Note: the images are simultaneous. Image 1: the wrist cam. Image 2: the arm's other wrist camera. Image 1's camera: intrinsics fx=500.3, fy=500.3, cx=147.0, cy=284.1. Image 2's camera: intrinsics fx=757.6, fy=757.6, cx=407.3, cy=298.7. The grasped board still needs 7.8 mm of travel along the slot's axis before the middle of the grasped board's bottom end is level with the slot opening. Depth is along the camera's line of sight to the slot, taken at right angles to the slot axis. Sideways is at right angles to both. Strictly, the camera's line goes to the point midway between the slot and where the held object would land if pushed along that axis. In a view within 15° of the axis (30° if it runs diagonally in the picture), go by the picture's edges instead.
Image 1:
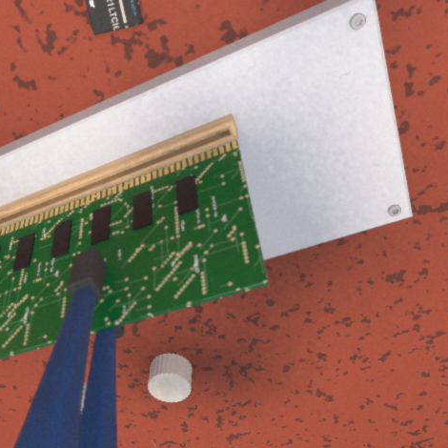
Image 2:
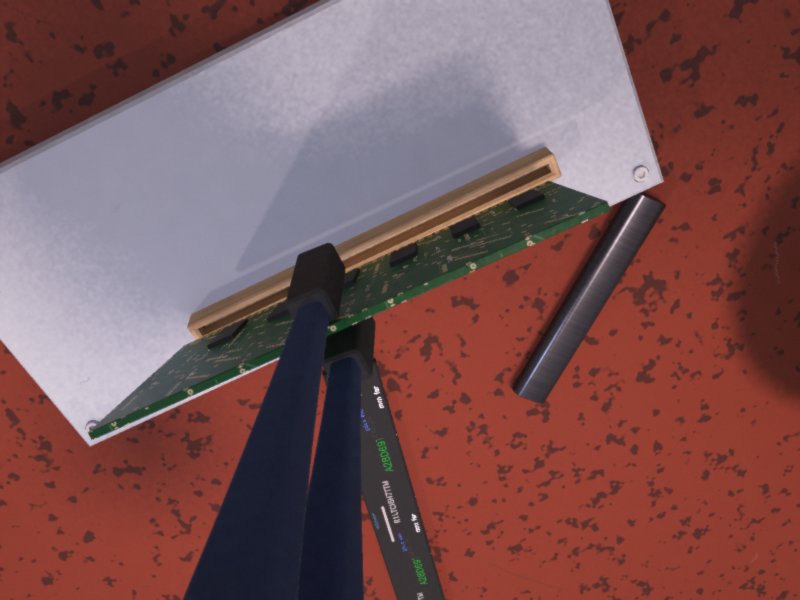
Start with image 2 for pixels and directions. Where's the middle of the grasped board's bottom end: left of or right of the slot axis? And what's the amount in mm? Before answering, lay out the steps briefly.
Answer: Leading end at (363, 268), slot at (371, 253)
Gap along the axis ≈ 7.8 mm
Pushed straight in, it lands at (361, 255)
Its miss has a component of 10.0 px left
Scale that way ≈ 4.08 px/mm
Offset = 10.0 / 4.08 = 2.5 mm
=> 2.5 mm left
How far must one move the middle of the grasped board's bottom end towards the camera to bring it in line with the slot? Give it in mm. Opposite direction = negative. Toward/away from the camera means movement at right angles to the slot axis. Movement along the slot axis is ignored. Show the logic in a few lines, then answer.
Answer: Image 2: leading end at (363, 268), slot at (371, 253)
Image 1: leading end at (98, 193), slot at (96, 184)
Let g be the gap along the axis, d the offset away from image 2's camera, and s the offset to the right in image 2
s ≈ -2.4 mm
In image 2 it looks 3.1 mm out along the axis: 0.38 g + 0.92 d + 0.02 s = 3.1
In image 1 it looks 2.4 mm out along the axis: 0.47 g - 0.75 d + 0.46 s = 2.4
Solving: g = 7.8 mm, d = 0.2 mm
=> 0.2
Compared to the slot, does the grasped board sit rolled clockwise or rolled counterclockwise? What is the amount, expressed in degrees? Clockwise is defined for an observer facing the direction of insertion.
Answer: 1 degree clockwise
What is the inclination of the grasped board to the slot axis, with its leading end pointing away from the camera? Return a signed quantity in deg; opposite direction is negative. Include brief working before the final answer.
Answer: Leading end at (363, 268)
50 mm back along its center line: (342, 318)
If it were straight, that would be at (378, 380)
The difference has a component of 62.0 px closer to the camera
At about 4.99 px/mm, that's 62.0 / 4.99 = 12.4 mm
Its back end leans asin(12.4 / 50) = 14° that way, so its leading end points farther from the camera
=> 14
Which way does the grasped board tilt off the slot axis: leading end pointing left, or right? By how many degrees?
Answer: 5 degrees right
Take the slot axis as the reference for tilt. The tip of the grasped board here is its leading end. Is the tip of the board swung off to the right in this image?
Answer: Yes.
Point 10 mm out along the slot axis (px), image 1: (90, 197)
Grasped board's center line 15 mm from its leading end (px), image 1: (96, 225)
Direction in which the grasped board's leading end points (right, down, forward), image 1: [-0.01, -0.77, 0.64]
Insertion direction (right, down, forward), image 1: [0.11, -0.60, 0.80]
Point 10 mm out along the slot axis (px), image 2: (373, 269)
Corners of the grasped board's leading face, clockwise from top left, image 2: (193, 341), (538, 184), (541, 191), (196, 346)
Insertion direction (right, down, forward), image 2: [-0.11, -0.43, 0.89]
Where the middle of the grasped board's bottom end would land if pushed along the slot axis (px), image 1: (102, 183)
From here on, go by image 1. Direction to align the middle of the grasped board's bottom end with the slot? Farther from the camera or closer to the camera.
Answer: Farther
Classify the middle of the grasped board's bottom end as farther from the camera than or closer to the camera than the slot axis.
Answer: Closer
